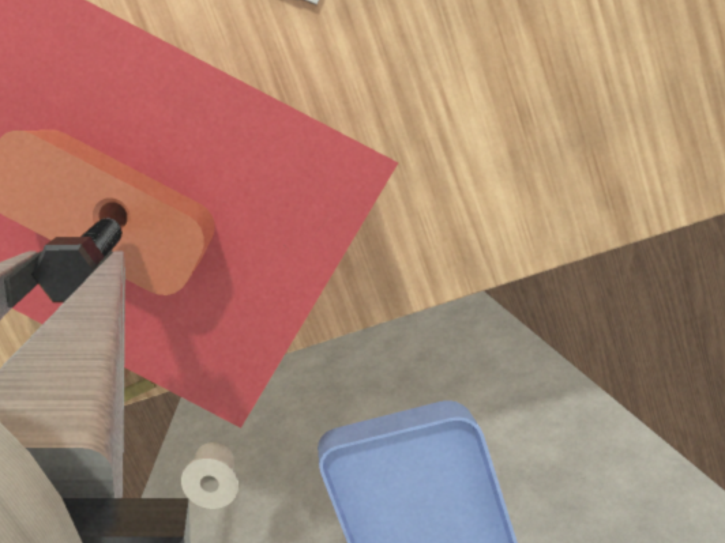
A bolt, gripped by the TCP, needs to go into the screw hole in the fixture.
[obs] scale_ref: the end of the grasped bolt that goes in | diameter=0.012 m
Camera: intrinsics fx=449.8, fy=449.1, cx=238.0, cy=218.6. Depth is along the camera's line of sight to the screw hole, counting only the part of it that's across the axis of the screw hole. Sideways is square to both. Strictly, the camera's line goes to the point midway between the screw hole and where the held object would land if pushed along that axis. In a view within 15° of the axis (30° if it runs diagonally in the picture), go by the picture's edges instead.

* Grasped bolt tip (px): [108, 231]
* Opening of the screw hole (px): [111, 217]
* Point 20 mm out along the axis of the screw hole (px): [91, 227]
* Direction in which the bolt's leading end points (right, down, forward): [0.00, -0.26, 0.97]
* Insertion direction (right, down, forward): [0.11, -0.20, 0.97]
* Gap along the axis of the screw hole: 11.3 mm
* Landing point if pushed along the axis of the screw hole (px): [118, 225]
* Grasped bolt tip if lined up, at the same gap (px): [100, 222]
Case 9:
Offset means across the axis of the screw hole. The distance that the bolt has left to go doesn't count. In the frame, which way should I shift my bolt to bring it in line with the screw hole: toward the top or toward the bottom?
top
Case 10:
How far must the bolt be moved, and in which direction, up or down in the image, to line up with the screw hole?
4.5 mm up
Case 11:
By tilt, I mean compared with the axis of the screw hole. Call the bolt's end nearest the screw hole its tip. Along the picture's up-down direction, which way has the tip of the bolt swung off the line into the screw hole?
Upward
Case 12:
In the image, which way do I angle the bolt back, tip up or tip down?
Tip down
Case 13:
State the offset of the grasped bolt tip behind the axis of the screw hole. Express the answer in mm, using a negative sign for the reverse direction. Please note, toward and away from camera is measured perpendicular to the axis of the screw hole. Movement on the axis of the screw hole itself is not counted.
-0.9
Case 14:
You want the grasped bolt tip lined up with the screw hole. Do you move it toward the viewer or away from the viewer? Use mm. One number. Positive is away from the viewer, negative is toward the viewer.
0.9
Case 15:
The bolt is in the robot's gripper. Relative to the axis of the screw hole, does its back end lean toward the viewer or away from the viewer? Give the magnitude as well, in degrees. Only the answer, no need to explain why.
Toward, 4°
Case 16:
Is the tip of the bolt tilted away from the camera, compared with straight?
Yes
